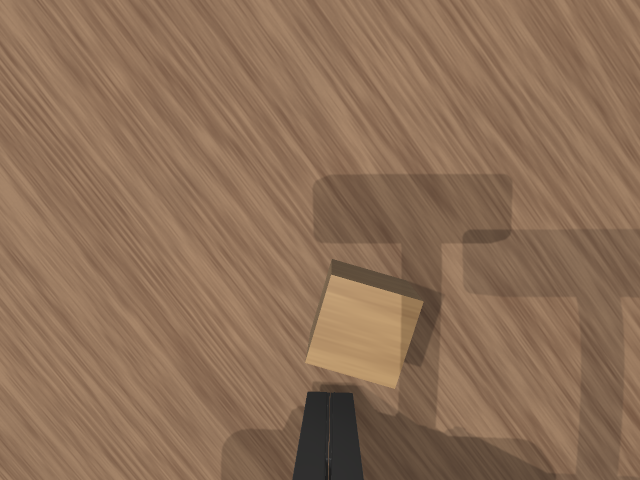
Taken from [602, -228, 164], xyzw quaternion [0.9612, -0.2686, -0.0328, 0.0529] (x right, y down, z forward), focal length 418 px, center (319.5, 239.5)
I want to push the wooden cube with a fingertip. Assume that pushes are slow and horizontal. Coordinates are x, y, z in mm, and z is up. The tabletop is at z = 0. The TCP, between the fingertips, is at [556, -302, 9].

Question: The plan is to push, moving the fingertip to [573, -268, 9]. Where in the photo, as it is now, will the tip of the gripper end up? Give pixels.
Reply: [322, 317]

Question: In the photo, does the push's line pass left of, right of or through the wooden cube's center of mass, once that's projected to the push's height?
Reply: Left of it

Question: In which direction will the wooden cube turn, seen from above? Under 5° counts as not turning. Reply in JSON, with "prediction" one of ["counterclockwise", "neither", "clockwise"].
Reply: {"prediction": "clockwise"}
